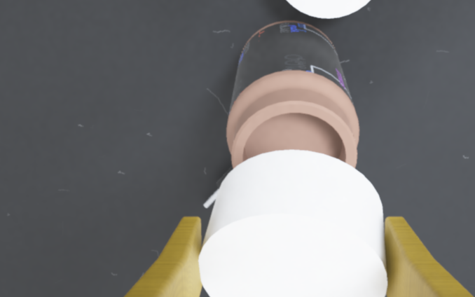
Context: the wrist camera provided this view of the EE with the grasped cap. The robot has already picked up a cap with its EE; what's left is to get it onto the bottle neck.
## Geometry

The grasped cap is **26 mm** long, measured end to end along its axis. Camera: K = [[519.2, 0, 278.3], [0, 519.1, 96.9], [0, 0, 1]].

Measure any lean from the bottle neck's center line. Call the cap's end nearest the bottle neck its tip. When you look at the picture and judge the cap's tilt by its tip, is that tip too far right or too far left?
The tip is too far right.
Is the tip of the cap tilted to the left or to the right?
The tip is tilted to the right.
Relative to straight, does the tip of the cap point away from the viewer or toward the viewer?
toward
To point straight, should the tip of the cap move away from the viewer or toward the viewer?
away
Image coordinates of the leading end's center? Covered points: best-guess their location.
(298, 213)
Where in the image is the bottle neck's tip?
(294, 159)
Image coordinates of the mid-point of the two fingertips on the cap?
(292, 252)
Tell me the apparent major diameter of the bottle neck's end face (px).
121 px
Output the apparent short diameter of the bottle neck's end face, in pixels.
104 px
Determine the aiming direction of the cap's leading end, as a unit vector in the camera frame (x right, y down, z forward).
[0.11, -0.56, 0.82]
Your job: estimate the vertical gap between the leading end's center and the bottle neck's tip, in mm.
35 mm
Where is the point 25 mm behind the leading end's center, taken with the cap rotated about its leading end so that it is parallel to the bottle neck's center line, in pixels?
(301, 266)
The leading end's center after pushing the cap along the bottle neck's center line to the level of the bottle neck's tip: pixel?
(295, 158)
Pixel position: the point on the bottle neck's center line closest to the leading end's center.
(297, 213)
